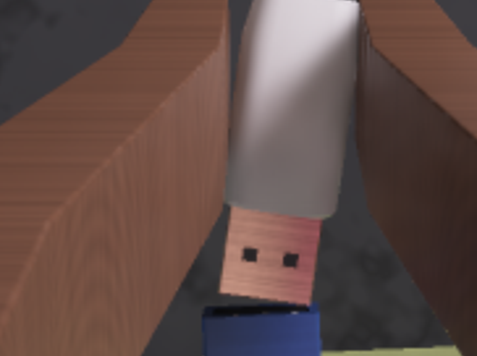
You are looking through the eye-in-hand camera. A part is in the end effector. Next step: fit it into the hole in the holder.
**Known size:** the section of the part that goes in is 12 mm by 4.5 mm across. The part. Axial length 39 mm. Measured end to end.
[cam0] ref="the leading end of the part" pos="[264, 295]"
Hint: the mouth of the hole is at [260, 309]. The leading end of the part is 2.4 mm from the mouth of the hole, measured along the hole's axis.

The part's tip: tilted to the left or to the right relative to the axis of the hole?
Left

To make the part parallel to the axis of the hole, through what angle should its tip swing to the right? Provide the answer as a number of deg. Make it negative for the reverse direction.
11

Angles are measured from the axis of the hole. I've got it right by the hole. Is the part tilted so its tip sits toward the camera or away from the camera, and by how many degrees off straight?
Tip away from the camera, 5°
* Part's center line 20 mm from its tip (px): [285, 145]
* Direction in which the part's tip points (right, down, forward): [-0.14, 0.98, 0.11]
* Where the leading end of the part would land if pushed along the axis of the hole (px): [264, 314]
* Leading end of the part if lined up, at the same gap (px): [259, 291]
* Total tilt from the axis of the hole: 12°
